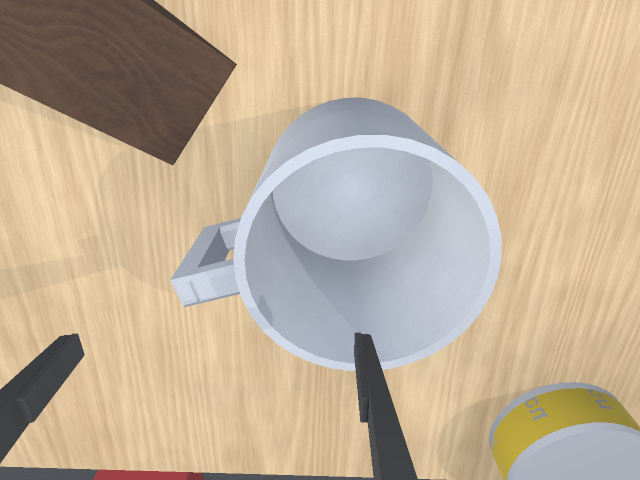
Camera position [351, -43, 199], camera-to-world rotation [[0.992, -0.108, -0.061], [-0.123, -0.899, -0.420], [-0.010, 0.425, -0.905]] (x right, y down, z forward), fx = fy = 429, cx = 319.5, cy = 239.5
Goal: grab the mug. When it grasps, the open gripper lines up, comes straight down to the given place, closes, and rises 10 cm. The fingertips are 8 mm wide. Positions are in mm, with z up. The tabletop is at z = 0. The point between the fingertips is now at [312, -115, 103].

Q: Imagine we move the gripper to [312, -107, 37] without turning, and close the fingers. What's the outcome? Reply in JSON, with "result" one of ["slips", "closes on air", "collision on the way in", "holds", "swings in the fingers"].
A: {"result": "holds"}

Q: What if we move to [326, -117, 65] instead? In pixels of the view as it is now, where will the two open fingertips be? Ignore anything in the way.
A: [176, 275] and [388, 274]

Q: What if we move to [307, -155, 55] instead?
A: [162, 346] and [342, 345]

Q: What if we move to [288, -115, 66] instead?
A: [71, 283] and [280, 282]

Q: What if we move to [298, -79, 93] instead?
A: [5, 216] and [287, 214]

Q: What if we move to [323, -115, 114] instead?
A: [104, 365] and [401, 365]

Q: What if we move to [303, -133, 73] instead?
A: [118, 331] and [327, 331]

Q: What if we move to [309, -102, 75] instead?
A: [102, 256] and [334, 255]
